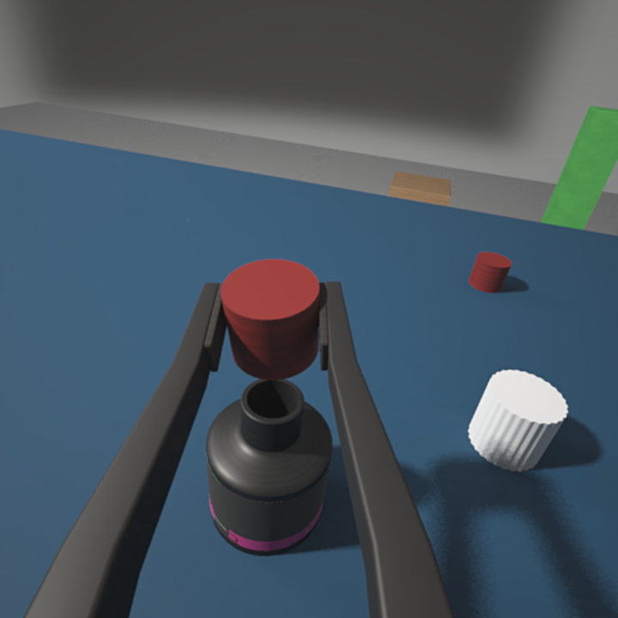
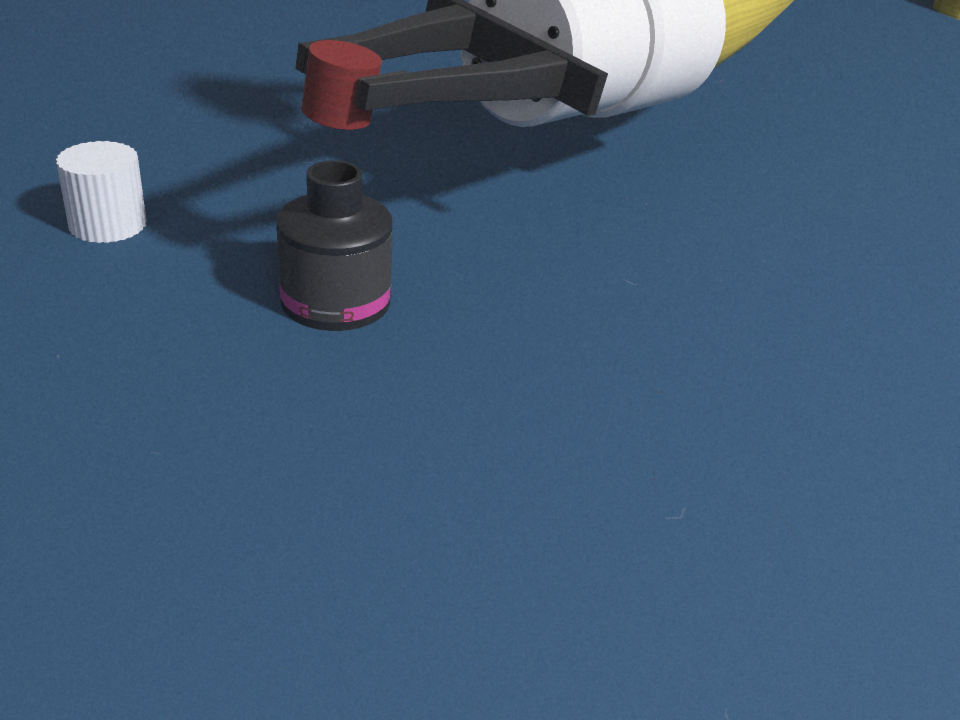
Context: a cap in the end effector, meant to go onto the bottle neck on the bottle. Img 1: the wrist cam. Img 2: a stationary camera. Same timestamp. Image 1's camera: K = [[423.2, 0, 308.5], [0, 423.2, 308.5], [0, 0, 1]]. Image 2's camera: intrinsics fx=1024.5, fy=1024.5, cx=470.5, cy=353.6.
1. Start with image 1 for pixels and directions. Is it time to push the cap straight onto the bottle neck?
Not yet. Swing the cap's upper end 5.9° right and 6.8° away from the camera, pivoting on its leading end. Move the cap 1.2 mm away from the camera. Then slide it straight on.
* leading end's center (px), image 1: (275, 347)
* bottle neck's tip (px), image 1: (272, 398)
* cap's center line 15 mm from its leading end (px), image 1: (272, 308)
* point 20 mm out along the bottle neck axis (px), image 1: (275, 350)
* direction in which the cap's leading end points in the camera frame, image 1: [0.01, 0.75, 0.66]
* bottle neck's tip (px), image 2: (334, 172)
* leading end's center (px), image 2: (336, 114)
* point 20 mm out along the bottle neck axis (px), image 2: (333, 121)
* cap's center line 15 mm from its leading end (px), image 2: (342, 74)
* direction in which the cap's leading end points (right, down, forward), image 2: [-0.22, 0.80, 0.56]
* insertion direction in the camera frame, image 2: [-0.07, 0.80, 0.59]
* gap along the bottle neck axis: 22.2 mm
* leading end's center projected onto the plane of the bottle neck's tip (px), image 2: (336, 171)
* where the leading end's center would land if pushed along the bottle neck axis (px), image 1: (272, 401)

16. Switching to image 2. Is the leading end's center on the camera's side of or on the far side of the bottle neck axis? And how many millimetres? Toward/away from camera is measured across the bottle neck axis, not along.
0.7 mm to the far side
